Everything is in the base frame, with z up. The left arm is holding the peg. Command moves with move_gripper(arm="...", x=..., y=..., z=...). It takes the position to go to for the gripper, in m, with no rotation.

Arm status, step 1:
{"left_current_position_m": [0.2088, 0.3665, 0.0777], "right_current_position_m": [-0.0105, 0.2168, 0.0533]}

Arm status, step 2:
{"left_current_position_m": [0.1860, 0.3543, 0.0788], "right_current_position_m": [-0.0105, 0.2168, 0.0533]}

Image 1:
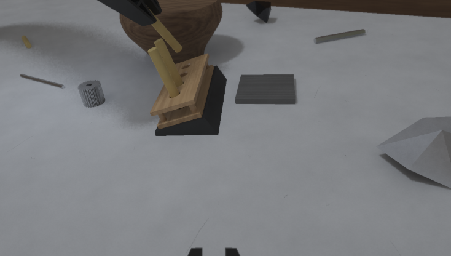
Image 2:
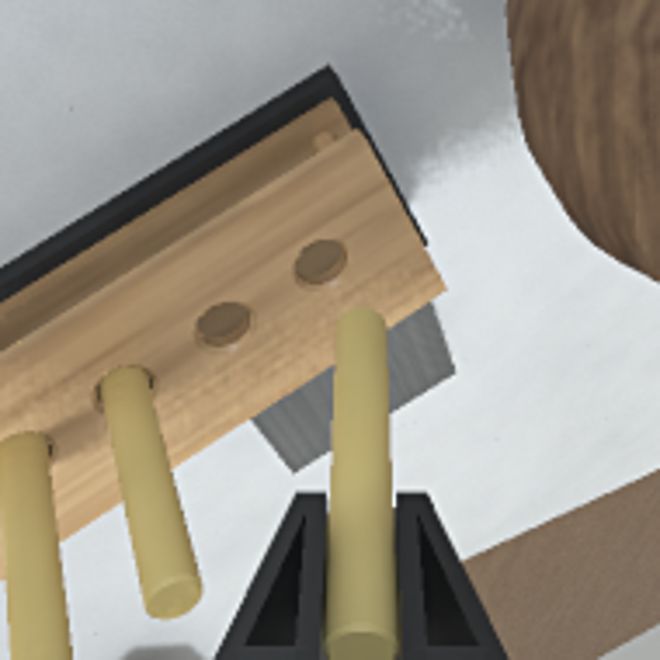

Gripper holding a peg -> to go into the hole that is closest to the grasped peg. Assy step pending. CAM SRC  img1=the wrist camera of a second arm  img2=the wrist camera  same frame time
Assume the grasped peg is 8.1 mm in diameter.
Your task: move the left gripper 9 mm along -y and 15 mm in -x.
move_gripper(arm="left", x=0.1710, y=0.3453, z=0.0788)
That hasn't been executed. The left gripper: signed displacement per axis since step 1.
[-0.0228, -0.0122, 0.0011]
